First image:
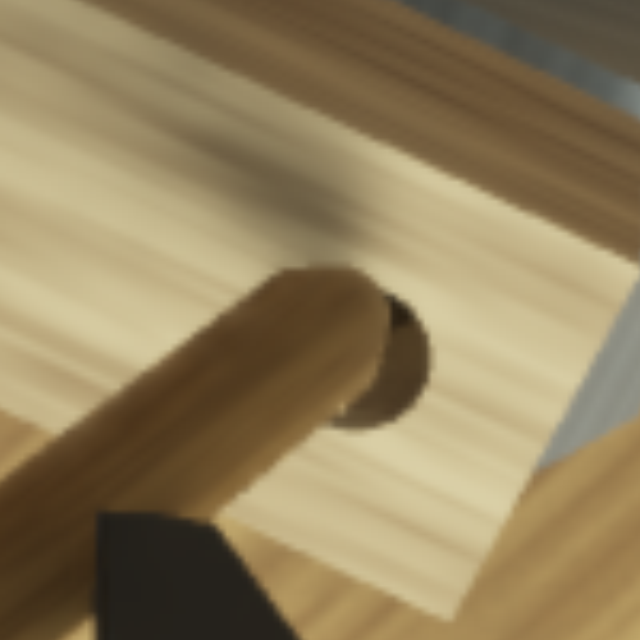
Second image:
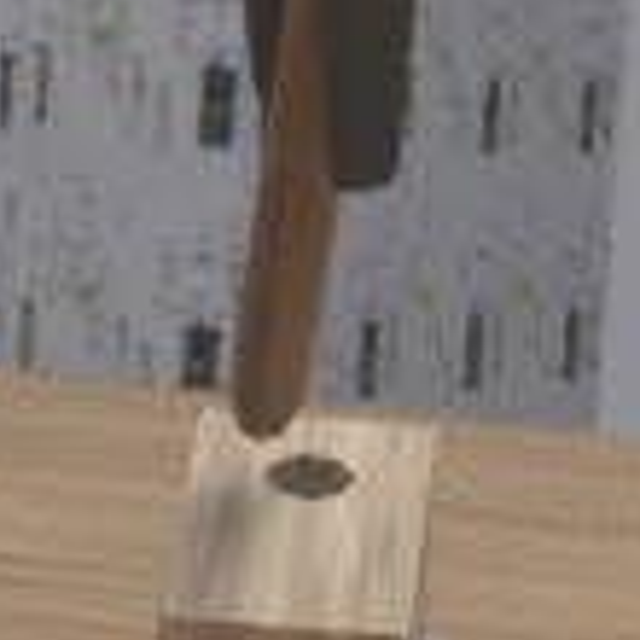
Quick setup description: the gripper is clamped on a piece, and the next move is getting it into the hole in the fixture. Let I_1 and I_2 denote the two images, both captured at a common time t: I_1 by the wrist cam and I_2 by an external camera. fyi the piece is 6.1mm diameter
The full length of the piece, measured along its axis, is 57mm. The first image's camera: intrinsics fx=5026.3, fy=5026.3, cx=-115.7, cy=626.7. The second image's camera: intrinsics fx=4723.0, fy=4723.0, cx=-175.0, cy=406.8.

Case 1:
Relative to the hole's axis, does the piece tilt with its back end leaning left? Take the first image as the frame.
Yes
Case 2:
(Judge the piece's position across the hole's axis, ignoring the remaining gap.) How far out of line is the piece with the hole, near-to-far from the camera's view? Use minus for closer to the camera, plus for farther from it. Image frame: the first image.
-3.9 mm
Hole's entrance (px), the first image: (352, 357)
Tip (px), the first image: (345, 312)
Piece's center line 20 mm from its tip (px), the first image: (147, 468)
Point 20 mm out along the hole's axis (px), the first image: (308, 534)
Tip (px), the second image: (262, 421)
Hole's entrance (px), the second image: (309, 476)
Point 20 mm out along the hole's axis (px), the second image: (319, 245)
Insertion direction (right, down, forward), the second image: [0.01, 0.87, 0.49]
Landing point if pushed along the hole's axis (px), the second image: (259, 483)
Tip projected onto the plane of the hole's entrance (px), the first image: (356, 268)
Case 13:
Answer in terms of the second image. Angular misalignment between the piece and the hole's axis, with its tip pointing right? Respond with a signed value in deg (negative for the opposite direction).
-5
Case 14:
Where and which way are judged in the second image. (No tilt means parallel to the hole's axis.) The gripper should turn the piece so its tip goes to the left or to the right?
So the tip goes to the right.
